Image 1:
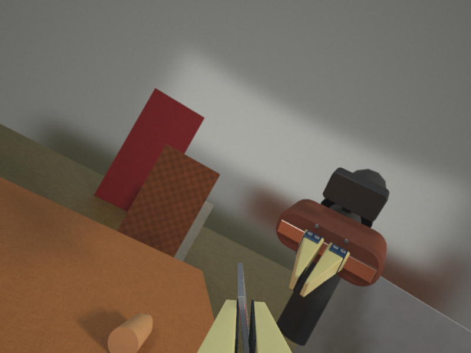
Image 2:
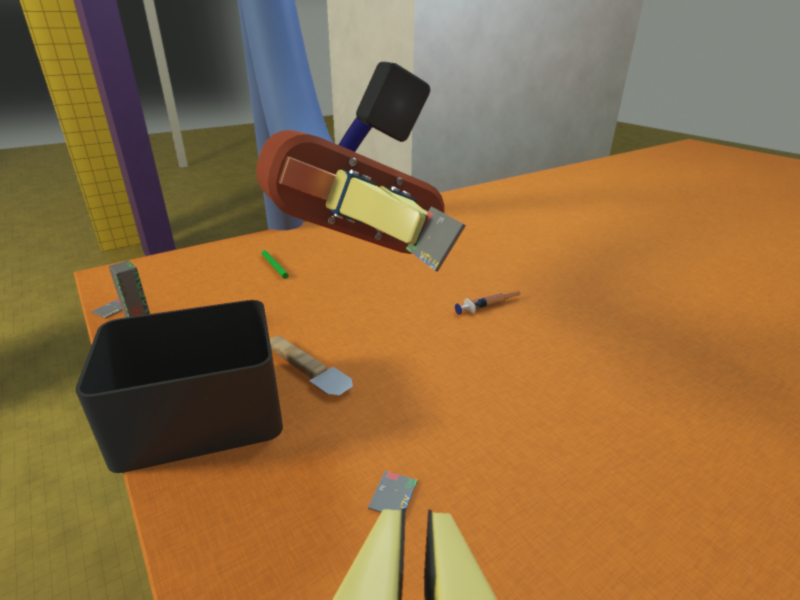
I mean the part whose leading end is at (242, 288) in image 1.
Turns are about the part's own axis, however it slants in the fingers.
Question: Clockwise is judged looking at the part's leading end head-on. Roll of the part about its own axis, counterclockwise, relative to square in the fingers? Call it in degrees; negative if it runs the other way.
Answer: -9
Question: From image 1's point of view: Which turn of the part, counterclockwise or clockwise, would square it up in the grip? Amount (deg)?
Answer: clockwise, 9 deg
